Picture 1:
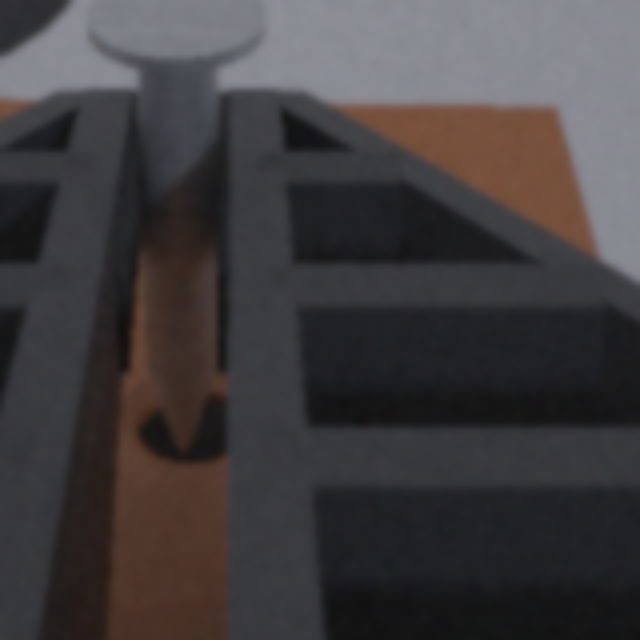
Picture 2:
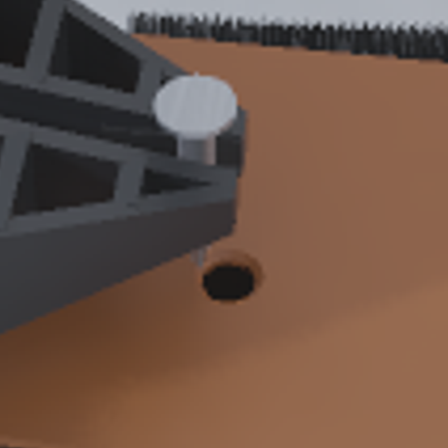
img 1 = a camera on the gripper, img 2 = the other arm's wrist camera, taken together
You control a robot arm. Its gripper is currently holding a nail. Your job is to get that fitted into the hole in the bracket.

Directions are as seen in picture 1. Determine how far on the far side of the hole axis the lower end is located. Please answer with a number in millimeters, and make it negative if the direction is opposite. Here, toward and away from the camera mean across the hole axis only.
-4.2
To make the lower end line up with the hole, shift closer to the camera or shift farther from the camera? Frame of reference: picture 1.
Farther
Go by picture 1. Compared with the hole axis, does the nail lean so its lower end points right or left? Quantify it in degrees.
0°
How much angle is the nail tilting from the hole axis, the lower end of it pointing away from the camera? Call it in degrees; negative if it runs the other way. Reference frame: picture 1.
0
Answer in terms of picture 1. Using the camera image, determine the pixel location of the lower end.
(183, 446)
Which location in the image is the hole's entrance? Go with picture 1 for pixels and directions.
(191, 413)
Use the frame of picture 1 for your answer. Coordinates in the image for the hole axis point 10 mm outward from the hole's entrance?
(189, 295)
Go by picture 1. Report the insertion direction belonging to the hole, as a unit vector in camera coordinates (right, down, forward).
[0.00, 0.90, 0.43]
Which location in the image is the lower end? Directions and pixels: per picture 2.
(198, 266)
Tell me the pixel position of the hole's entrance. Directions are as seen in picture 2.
(228, 276)
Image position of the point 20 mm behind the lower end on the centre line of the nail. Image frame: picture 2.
(196, 170)
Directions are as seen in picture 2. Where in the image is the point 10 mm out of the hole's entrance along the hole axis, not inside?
(228, 230)
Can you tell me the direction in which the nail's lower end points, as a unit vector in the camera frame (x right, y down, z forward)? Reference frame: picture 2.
[0.04, 0.64, 0.77]
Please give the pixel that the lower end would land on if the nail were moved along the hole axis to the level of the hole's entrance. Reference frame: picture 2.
(198, 271)
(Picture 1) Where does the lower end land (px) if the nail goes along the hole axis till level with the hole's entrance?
(183, 457)
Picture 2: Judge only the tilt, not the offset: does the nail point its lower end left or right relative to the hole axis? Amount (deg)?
0°
